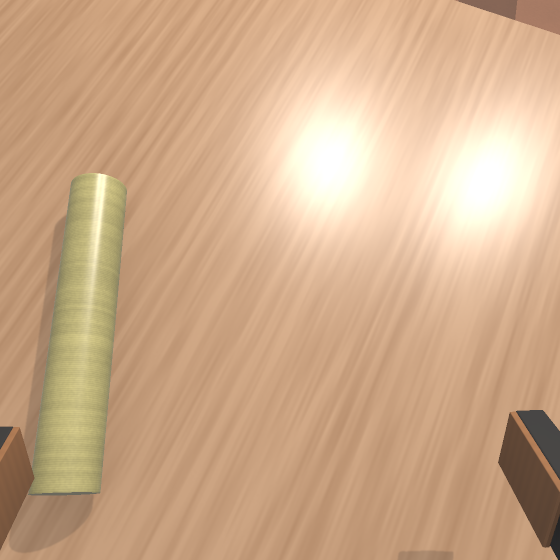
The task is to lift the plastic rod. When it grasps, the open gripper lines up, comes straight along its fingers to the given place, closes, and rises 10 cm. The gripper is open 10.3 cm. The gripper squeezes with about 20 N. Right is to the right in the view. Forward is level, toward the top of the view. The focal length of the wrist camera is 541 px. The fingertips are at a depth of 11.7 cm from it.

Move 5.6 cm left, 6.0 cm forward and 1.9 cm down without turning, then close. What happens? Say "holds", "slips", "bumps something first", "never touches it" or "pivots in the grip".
holds
